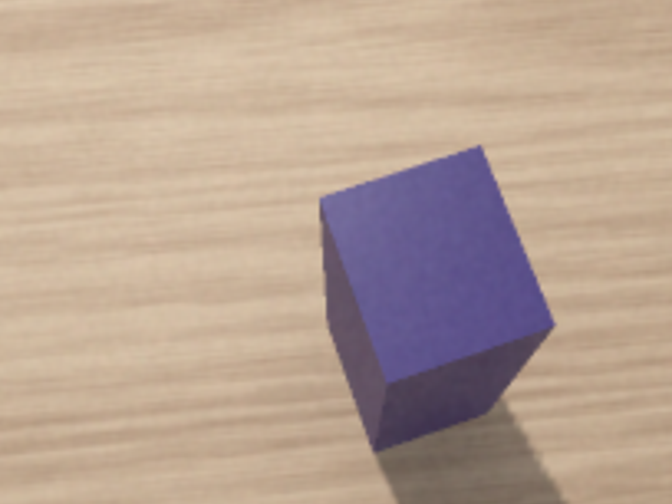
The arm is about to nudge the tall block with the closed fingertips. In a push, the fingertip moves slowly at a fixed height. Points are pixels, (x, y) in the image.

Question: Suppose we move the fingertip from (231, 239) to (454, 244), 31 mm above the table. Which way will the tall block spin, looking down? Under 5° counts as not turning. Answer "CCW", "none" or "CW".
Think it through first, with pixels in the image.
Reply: In the image, it goes mostly right.
The center of mass is at (418, 325). Projected to the push's height, it's at (416, 331).
The push's line passes above the center of mass.
Pushing right, above the center of mass, turns it clockwise.
Answer: CW
